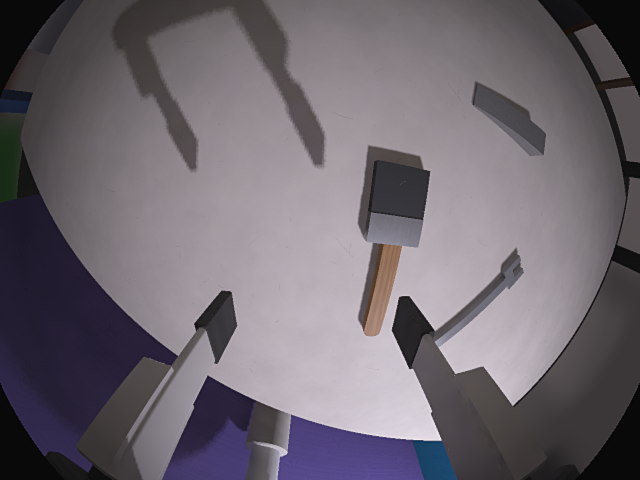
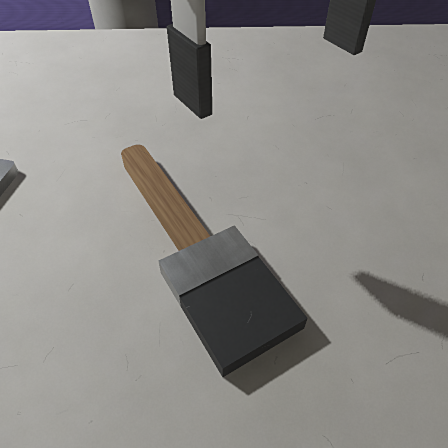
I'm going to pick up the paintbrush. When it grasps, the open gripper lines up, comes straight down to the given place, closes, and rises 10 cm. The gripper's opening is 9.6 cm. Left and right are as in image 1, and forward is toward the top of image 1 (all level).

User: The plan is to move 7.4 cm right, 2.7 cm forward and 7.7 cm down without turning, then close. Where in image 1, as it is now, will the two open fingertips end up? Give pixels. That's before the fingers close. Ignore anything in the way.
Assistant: (345, 235) and (441, 239)

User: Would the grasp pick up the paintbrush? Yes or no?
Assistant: Yes
